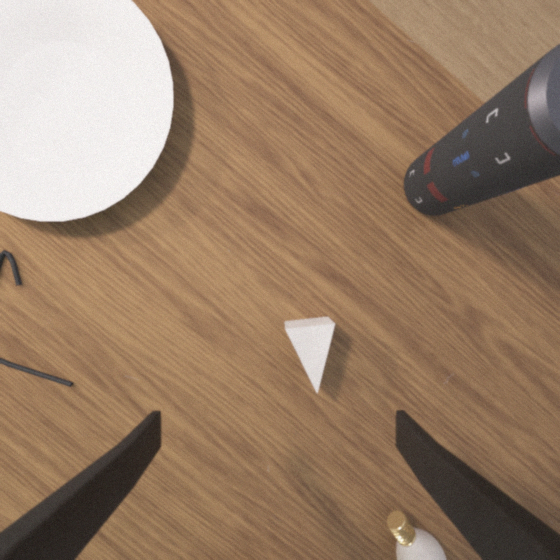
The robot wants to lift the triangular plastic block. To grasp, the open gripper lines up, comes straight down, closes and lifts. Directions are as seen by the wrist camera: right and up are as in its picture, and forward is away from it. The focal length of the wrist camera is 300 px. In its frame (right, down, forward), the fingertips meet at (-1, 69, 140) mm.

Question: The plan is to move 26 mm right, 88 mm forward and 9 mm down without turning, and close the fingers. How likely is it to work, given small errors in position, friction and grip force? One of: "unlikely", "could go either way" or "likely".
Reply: could go either way

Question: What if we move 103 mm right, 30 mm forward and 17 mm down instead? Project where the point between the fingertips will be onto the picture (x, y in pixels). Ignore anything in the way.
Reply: (461, 433)

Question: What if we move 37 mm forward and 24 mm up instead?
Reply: (278, 356)

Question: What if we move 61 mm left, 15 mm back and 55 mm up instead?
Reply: (131, 315)
